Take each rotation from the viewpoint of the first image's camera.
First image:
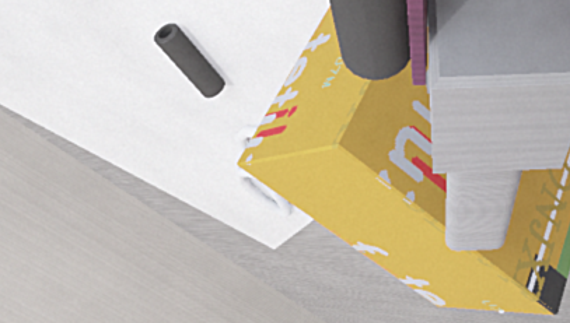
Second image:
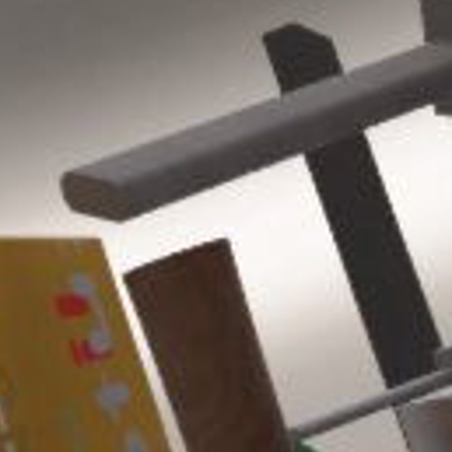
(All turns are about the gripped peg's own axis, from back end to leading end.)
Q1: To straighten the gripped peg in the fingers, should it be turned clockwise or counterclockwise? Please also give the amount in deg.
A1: Clockwise, 3 deg
